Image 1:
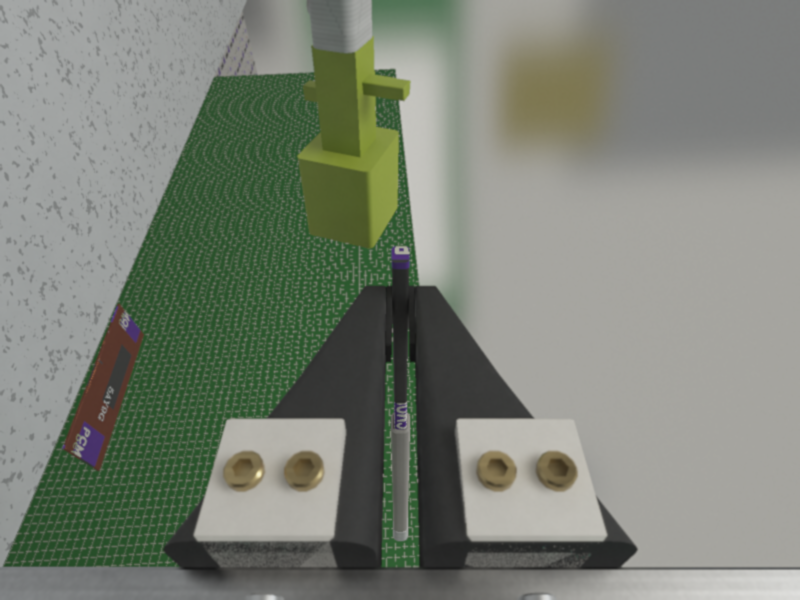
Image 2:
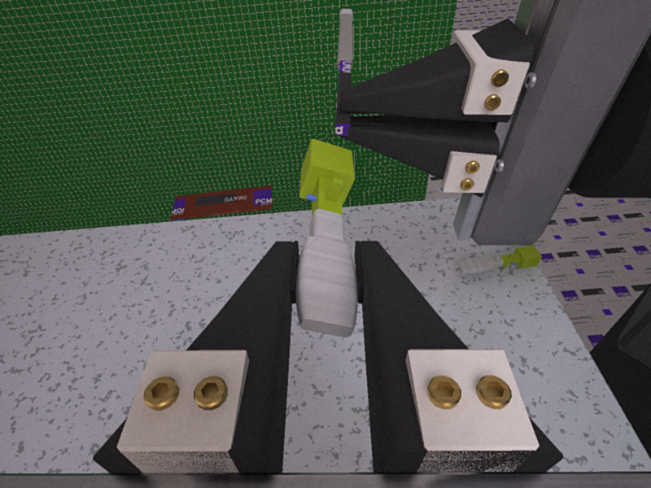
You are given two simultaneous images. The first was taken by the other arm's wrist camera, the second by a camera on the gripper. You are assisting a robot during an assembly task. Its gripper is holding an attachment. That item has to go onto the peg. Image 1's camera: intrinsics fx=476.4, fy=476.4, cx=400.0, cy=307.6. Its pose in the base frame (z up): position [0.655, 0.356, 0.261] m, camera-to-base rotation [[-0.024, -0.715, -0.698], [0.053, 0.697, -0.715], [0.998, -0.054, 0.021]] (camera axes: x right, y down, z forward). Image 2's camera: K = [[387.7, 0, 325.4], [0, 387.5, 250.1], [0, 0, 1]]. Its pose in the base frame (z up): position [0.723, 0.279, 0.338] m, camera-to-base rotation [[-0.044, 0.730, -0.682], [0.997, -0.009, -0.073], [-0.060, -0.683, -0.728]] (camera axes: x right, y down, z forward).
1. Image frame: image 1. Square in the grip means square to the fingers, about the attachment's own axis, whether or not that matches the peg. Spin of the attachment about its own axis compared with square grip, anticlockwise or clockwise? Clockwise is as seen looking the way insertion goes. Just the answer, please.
Clockwise

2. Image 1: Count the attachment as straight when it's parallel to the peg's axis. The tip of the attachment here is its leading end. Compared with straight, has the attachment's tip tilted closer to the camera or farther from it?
Farther from the camera.

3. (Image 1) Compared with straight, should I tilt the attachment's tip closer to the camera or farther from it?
Closer to the camera.

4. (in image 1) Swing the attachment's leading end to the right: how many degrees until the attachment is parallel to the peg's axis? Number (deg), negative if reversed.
1

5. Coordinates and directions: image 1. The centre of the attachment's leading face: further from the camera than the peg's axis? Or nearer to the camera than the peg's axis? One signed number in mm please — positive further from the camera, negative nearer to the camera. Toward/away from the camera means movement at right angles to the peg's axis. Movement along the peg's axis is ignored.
6.6

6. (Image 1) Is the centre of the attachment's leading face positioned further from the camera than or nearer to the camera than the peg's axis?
Further

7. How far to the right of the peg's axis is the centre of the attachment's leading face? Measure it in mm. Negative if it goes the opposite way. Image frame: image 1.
-9.4

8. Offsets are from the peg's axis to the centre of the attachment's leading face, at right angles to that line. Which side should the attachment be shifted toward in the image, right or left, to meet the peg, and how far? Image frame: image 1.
Right, 9.4 mm

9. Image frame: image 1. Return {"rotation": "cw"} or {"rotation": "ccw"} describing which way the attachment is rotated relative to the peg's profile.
{"rotation": "cw"}
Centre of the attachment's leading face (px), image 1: (354, 220)
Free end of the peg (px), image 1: (400, 254)
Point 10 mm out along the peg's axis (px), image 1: (400, 213)
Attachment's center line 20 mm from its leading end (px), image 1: (349, 130)
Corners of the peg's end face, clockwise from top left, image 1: (391, 246), (409, 246), (409, 262), (391, 262)
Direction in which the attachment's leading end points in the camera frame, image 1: [-0.02, 0.68, 0.73]
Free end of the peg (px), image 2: (343, 131)
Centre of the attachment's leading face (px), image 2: (326, 160)
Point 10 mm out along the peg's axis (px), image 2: (342, 145)
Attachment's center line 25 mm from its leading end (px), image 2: (326, 200)
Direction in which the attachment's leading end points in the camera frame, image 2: [0.00, -0.70, 0.71]
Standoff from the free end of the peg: 4.6 mm
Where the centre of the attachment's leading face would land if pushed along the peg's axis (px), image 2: (326, 154)
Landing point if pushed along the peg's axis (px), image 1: (356, 237)
